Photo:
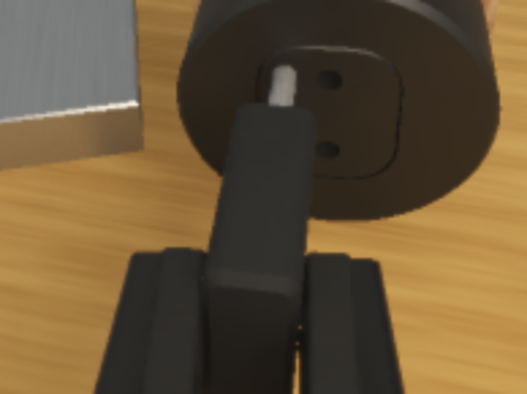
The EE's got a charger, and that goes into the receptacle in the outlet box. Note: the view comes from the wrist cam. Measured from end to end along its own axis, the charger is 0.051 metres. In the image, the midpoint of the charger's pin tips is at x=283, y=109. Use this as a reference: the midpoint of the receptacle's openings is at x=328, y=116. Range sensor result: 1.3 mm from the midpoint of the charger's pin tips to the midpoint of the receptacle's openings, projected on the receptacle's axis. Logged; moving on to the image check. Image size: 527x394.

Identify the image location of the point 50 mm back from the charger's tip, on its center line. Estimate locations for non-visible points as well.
x=248, y=354
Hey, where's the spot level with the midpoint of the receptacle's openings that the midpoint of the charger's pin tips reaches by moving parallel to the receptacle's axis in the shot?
x=283, y=104
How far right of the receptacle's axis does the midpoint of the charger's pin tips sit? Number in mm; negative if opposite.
-9
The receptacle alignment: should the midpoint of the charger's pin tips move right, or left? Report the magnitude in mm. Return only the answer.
right, 9 mm
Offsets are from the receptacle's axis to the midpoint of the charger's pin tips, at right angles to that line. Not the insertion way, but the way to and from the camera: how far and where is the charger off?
2 mm too close to the camera
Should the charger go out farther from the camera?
Yes
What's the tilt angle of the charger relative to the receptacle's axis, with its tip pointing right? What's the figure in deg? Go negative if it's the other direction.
0.0
